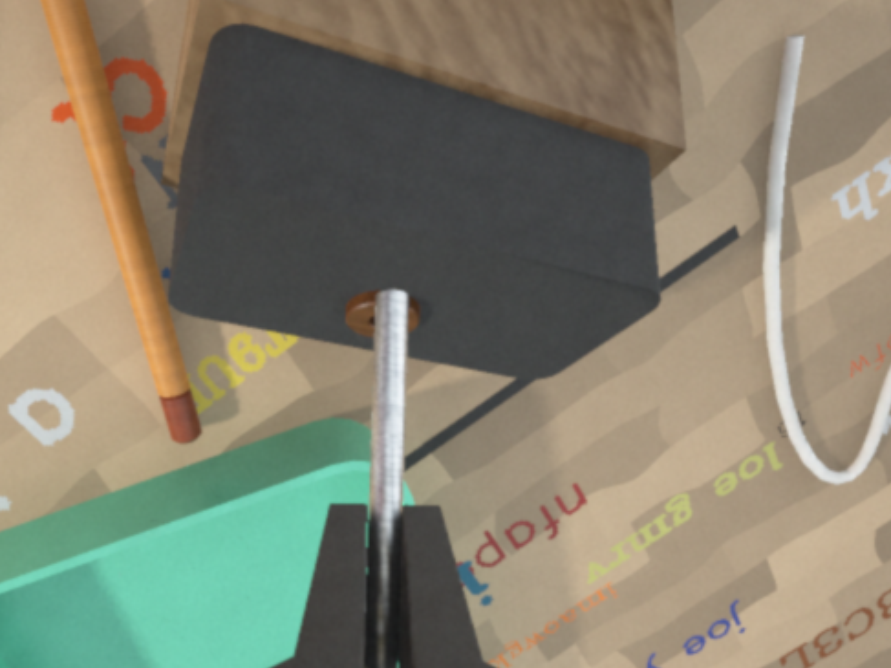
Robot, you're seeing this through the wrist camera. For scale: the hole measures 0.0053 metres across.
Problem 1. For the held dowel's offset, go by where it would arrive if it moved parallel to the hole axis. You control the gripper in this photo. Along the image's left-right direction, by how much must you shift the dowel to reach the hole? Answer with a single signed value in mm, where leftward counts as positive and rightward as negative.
+2 mm
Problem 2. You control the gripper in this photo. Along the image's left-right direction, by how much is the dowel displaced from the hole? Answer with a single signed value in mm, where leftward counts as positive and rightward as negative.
-2 mm
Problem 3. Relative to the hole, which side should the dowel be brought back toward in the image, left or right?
Left
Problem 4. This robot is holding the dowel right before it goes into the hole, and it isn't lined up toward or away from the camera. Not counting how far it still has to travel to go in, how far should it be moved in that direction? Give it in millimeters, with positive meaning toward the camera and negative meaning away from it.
-30 mm
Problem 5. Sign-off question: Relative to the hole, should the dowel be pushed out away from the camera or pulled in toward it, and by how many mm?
Out away from the camera, 30 mm
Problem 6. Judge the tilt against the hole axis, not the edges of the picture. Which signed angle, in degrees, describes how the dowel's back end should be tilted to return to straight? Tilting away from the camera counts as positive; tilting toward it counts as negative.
-7°
